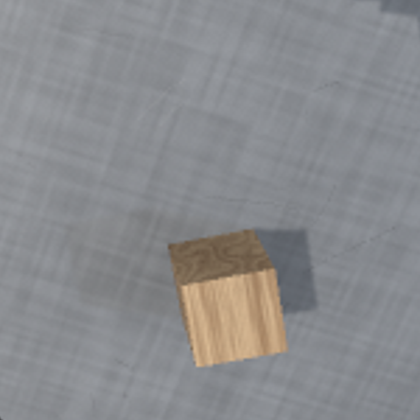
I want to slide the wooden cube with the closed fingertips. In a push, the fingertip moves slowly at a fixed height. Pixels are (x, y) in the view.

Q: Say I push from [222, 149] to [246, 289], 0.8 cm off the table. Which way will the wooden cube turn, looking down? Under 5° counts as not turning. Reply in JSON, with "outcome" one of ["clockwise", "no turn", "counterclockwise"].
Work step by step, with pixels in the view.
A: In the view, it goes mostly down.
The center of mass is at [225, 295]. Projected to the push's height, it's at [221, 286].
The push's line passes right of the center of mass.
Pushing down, right of the center of mass, turns it clockwise.
Answer: {"outcome": "clockwise"}
